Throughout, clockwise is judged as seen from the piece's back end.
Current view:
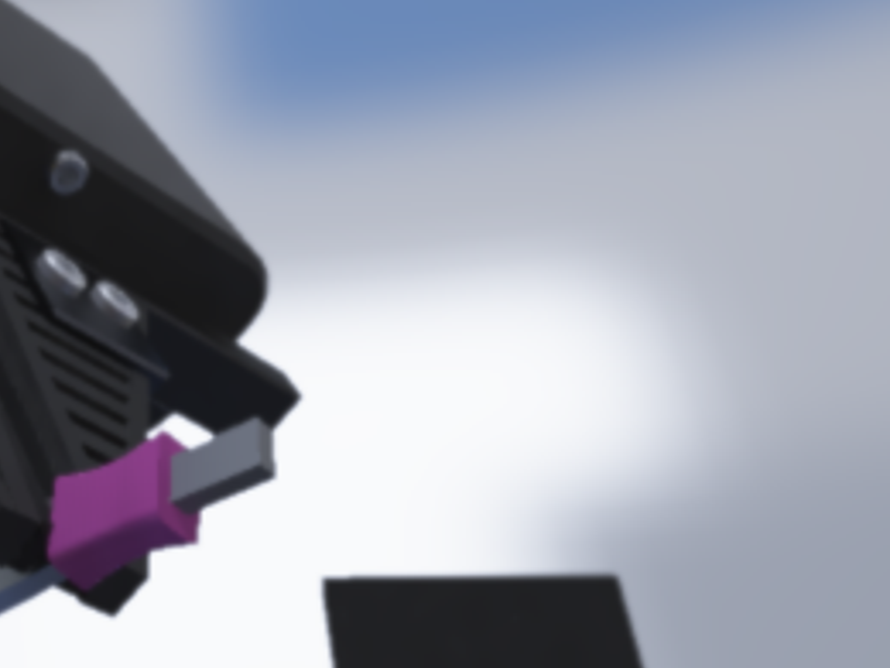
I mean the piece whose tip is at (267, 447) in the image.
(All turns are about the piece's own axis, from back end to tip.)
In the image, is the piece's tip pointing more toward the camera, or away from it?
toward

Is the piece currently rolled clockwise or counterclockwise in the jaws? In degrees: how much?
10.6° counterclockwise
